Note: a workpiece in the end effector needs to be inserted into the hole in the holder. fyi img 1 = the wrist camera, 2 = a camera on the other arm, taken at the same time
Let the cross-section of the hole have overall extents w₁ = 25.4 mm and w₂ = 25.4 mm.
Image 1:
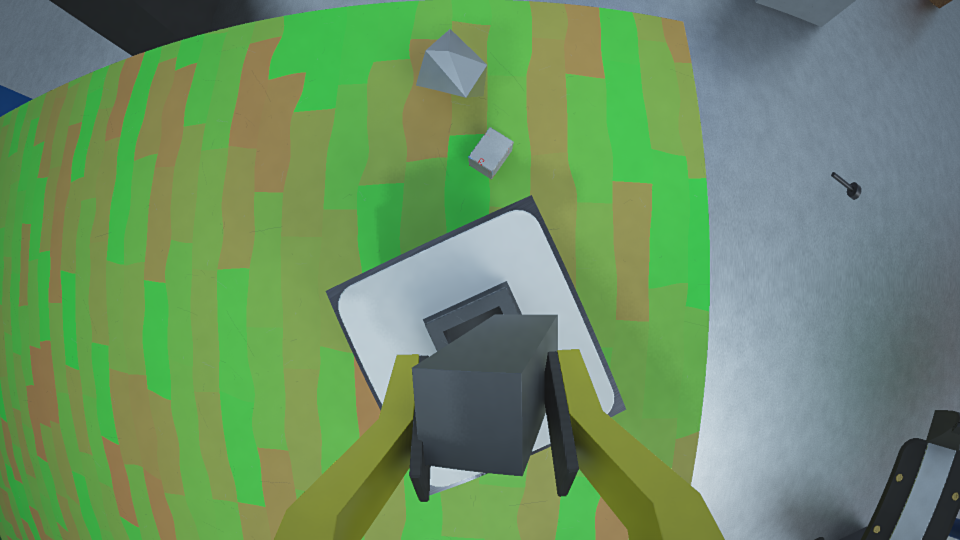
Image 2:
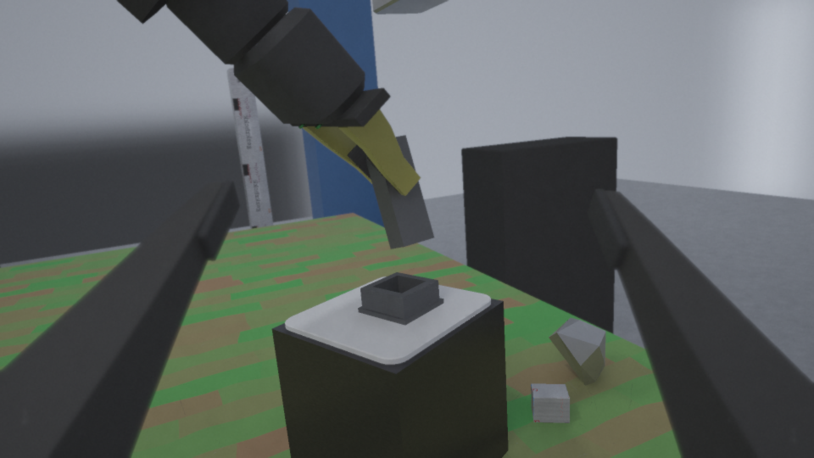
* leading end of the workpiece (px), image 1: [526, 345]
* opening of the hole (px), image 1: [484, 346]
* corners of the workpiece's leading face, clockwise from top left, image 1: [494, 314], [557, 314], [558, 376], [496, 374]
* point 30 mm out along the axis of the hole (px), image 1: [484, 360]
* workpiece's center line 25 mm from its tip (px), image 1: [511, 366]
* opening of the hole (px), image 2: [399, 283]
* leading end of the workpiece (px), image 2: [412, 243]
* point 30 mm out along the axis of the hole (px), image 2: [395, 240]
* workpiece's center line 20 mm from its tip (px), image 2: [403, 212]
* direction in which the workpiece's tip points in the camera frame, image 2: [0.27, 0.96, 0.01]
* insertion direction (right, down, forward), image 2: [0.07, 0.97, 0.23]
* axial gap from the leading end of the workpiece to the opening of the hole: 30 mm
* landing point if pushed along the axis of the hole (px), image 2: [415, 288]
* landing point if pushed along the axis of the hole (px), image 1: [518, 335]
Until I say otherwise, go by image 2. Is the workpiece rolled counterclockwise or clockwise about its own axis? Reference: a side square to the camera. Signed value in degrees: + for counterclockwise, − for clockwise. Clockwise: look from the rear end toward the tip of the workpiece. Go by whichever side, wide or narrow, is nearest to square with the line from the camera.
25
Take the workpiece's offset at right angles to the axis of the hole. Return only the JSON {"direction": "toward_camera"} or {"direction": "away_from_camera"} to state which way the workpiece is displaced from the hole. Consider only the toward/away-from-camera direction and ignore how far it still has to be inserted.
{"direction": "toward_camera"}
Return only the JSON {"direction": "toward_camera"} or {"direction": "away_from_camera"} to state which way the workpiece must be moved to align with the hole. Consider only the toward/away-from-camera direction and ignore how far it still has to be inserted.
{"direction": "away_from_camera"}
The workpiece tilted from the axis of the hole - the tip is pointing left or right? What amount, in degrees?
right, 11 degrees
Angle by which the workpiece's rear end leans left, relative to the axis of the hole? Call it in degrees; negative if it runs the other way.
11
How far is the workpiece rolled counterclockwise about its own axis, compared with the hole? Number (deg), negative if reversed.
-23
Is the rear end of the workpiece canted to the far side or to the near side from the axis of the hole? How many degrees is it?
far side, 13 degrees
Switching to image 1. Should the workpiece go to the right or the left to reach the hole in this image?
The left
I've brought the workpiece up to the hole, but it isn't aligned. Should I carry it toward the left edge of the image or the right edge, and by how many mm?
The left edge, 14 mm
